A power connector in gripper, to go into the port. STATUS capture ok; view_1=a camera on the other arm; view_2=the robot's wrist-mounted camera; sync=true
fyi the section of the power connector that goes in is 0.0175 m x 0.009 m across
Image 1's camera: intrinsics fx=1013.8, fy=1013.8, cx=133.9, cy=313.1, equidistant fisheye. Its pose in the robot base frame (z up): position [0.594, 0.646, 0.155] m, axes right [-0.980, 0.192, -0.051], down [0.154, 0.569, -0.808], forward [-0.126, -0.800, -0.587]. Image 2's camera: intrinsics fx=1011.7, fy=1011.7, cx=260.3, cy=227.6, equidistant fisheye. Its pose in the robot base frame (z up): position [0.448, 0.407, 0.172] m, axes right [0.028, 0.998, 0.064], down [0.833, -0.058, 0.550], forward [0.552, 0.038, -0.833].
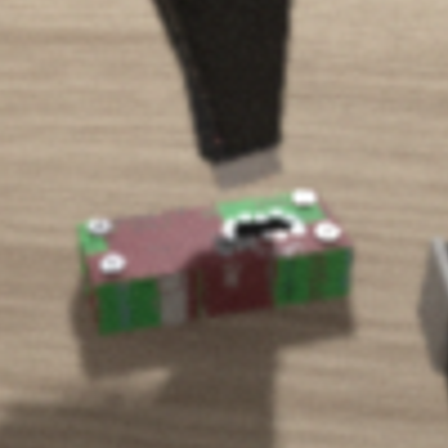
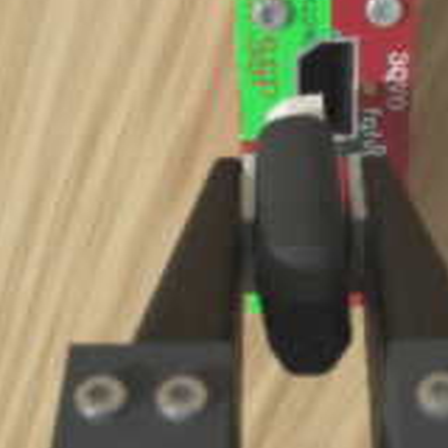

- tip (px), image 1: (245, 176)
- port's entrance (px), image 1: (262, 226)
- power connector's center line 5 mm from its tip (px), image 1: (243, 159)
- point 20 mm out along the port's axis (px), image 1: (263, 159)
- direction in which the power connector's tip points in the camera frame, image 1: [0.20, 0.82, 0.54]
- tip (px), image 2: (299, 140)
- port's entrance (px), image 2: (326, 90)
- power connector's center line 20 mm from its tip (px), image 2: (302, 221)
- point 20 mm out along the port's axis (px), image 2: (341, 146)
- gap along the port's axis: 0.012 m
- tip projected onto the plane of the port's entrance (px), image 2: (292, 106)
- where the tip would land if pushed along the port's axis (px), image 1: (245, 217)
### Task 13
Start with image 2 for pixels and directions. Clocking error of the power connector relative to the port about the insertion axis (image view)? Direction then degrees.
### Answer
CCW 7 deg
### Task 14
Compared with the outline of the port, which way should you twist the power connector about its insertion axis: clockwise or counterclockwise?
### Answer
Twist it clockwise.
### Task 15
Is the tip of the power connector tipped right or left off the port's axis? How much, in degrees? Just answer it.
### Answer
6° right
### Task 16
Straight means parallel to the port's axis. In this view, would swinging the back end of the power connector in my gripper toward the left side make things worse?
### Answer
Yes
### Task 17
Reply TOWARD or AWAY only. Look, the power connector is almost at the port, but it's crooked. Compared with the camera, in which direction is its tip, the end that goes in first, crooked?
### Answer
TOWARD
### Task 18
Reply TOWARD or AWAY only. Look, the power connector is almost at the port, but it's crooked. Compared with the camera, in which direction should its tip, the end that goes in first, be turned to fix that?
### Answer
AWAY
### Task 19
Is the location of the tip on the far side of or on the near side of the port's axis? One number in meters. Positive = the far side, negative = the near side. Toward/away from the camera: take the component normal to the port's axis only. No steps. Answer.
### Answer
+0.002
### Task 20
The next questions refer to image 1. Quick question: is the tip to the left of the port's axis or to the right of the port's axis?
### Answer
left
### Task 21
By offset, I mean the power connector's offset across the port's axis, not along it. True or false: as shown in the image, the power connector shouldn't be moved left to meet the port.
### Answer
True
